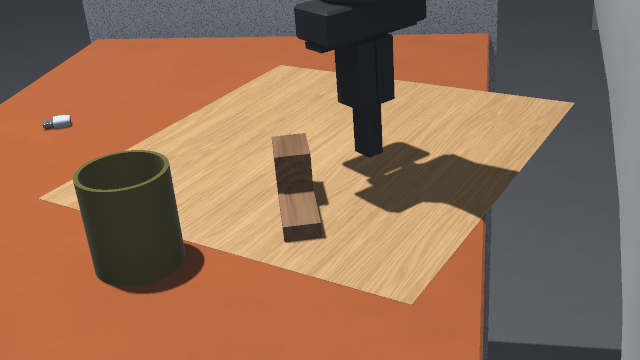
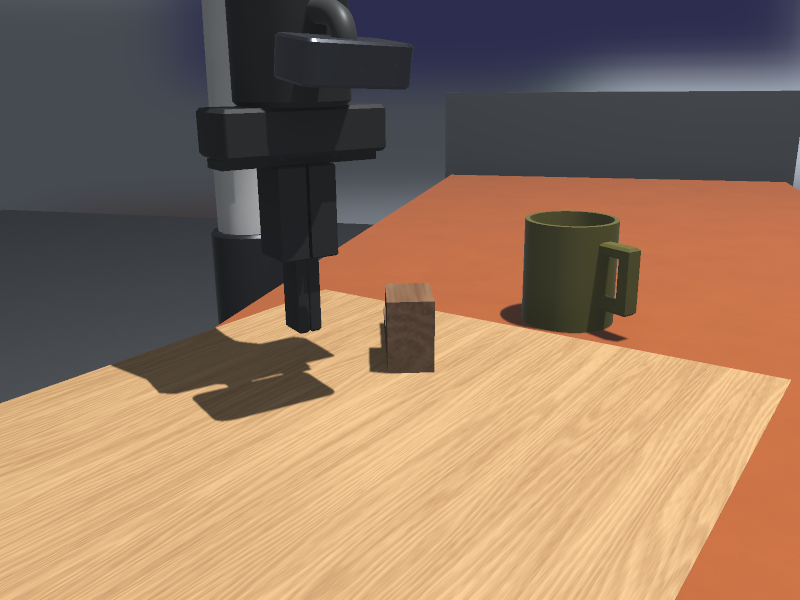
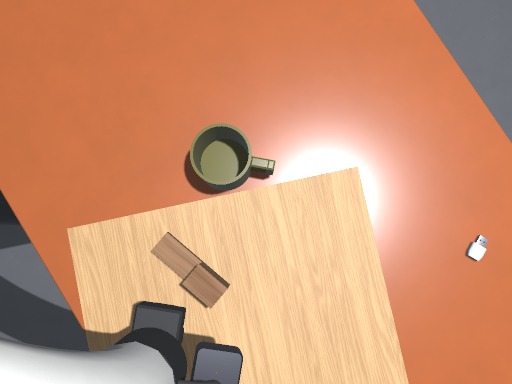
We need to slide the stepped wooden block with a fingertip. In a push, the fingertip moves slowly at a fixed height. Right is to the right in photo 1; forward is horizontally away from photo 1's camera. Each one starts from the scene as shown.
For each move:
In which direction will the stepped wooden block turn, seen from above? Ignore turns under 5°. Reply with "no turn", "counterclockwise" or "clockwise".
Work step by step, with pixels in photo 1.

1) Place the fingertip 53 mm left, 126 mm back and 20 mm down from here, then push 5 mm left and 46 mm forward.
Center of mass: [294, 181]
Path: [309, 250] to [304, 220]
Looking along the push, its line passes 3 mm right of the center of mass.
That leaves almost no lever to turn it.
Answer: no turn

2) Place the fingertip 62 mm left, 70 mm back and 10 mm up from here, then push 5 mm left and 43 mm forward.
Center of mass: [294, 181]
Path: [296, 183] to [292, 161]
The line of the push goes through the center of mass.
That leaves almost no lever to turn it.
Answer: no turn

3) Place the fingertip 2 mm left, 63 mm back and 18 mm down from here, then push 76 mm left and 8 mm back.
Center of mass: [294, 181]
Path: [371, 205] to [279, 215]
Looking along the push, its line passes 40 mm left of the center of mass.
Pushing on the left turns it clockwise.
Answer: clockwise

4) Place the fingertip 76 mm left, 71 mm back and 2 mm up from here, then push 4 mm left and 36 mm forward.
Center of mass: [294, 181]
Path: [280, 193] to [277, 173]
Looking along the push, its line passes 14 mm left of the center of mass.
Pushing on the left turns it clockwise.
Answer: clockwise

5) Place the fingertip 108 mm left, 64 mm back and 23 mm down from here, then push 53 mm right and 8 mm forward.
Center of mass: [294, 181]
Path: [245, 218] to [308, 210]
Looking along the push, its line passes 27 mm right of the center of mass.
Pushing on the right turns it counterclockwise.
Answer: counterclockwise

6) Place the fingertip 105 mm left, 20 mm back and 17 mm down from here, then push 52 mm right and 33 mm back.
Center of mass: [294, 181]
Path: [252, 187] to [310, 201]
Looking along the push, its line passes 12 mm right of the center of mass.
Pushing on the right turns it counterclockwise.
Answer: counterclockwise
